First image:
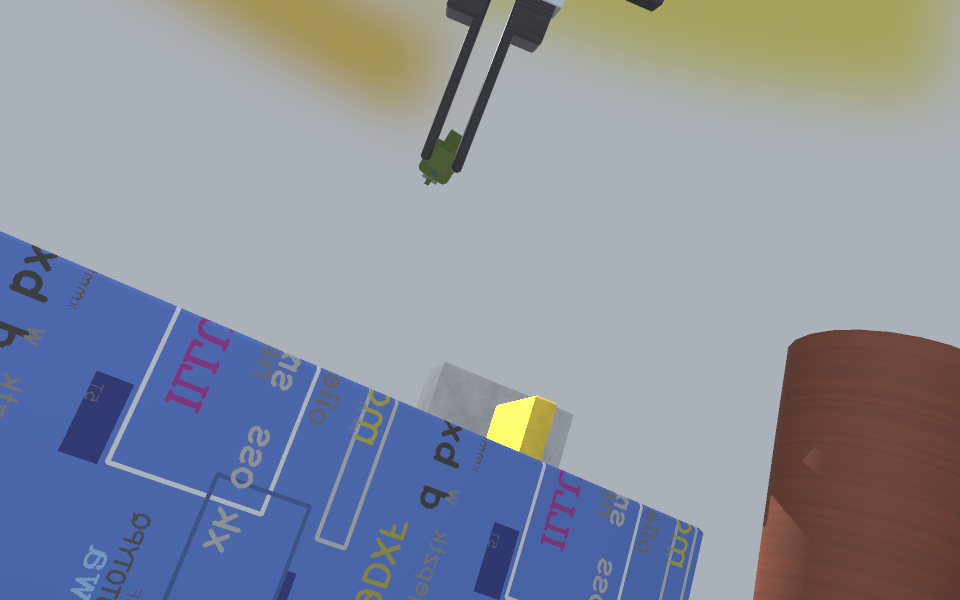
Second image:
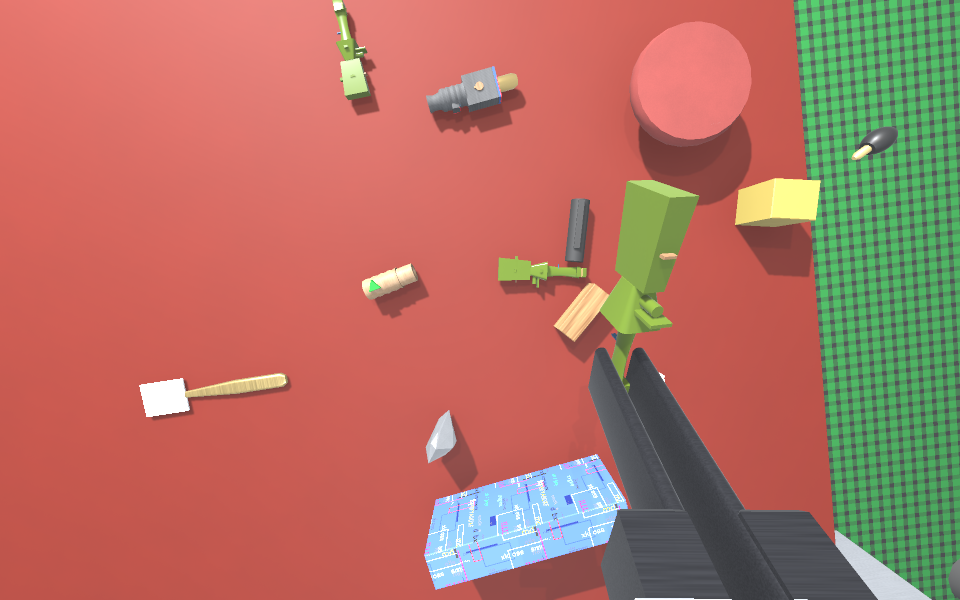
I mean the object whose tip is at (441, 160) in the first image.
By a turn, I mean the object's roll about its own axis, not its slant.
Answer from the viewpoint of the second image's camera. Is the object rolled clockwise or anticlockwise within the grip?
Anticlockwise

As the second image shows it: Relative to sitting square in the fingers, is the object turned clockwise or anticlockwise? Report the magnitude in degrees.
10.8° anticlockwise

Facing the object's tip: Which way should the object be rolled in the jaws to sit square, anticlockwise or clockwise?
Anticlockwise

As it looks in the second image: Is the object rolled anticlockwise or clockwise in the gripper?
Anticlockwise

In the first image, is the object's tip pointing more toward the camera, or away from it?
Toward
